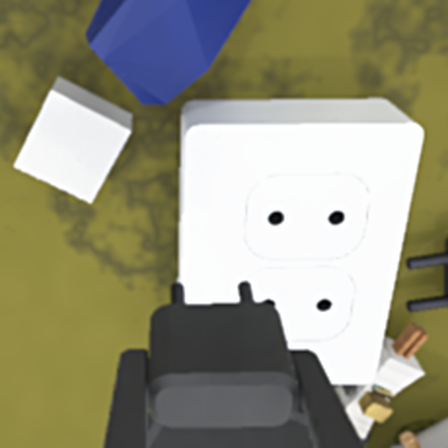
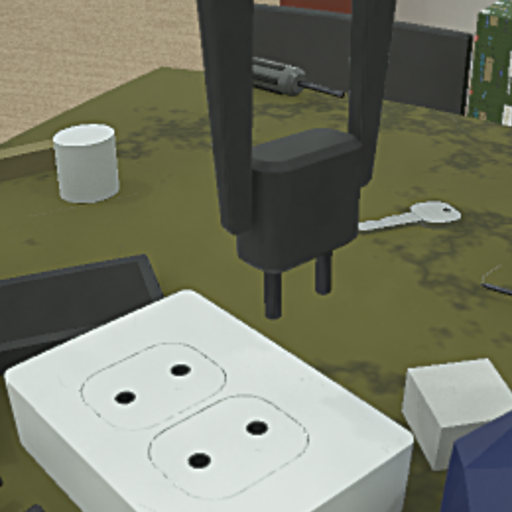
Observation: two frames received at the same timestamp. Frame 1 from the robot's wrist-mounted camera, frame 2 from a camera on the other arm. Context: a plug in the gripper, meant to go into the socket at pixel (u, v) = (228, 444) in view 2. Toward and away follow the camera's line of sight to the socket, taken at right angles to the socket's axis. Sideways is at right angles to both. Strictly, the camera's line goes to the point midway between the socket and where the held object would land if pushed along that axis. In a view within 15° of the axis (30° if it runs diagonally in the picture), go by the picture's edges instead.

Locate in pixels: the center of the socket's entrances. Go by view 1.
(306, 218)
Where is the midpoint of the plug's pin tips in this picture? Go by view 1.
(210, 286)
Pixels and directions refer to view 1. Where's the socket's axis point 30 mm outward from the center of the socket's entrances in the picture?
(332, 269)
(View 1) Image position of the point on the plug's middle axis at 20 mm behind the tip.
(215, 333)
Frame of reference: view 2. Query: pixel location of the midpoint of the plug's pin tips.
(298, 304)
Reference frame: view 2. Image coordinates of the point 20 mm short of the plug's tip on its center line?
(299, 234)
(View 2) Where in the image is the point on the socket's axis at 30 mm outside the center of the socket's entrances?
(225, 347)
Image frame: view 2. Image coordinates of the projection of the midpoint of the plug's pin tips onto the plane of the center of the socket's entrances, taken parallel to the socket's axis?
(296, 377)
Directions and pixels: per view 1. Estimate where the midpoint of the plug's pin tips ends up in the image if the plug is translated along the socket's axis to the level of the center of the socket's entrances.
(203, 243)
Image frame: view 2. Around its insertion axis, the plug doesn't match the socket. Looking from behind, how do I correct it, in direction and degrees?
Clockwise by 3°
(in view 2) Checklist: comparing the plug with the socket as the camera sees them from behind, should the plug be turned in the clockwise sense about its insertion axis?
Yes
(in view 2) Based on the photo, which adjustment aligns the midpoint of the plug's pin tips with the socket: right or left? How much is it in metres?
0.0182 m left
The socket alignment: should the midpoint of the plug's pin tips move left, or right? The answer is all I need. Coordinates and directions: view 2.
Left
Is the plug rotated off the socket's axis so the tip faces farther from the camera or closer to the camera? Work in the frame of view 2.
Closer
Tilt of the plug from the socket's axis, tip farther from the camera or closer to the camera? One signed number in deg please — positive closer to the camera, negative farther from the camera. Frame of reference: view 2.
4
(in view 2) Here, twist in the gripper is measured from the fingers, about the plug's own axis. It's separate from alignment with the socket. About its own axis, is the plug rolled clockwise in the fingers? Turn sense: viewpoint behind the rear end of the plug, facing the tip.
No
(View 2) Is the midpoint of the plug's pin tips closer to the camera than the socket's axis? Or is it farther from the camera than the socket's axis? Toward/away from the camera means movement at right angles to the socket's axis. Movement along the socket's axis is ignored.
Farther
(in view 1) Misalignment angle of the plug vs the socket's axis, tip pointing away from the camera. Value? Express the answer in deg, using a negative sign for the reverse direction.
-2
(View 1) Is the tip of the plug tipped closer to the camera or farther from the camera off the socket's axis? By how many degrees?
2° closer
